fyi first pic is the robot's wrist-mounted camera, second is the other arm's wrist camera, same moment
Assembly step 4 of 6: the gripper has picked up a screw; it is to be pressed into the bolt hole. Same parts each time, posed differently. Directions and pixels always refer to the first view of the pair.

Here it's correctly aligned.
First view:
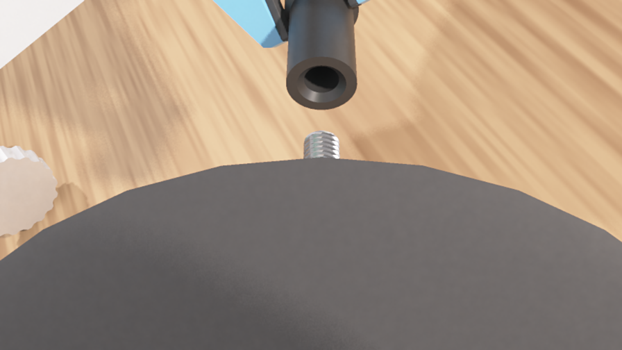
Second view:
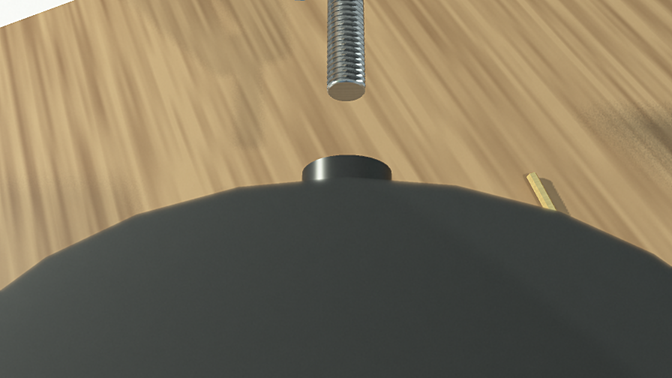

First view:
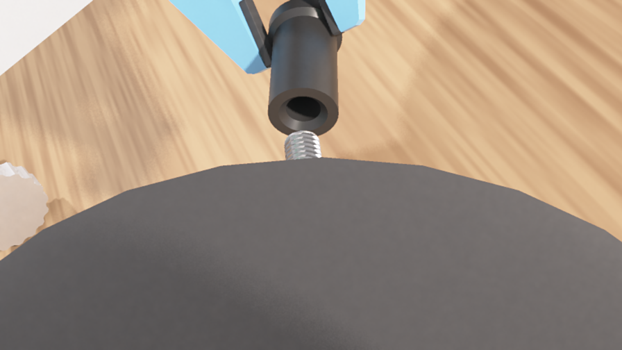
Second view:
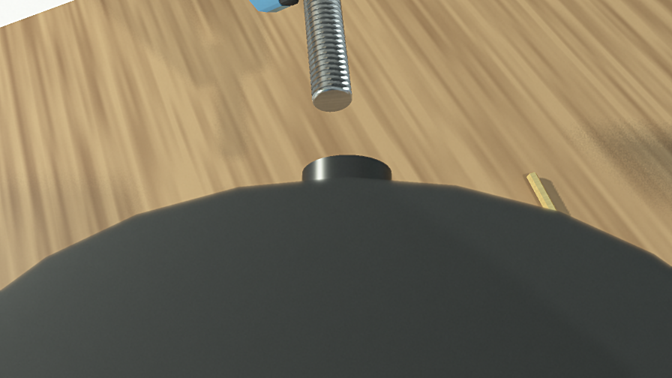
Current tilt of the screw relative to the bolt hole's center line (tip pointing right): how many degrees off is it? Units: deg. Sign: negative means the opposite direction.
-6.2

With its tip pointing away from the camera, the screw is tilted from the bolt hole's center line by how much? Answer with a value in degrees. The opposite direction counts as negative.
0.0
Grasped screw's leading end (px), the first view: (301, 142)
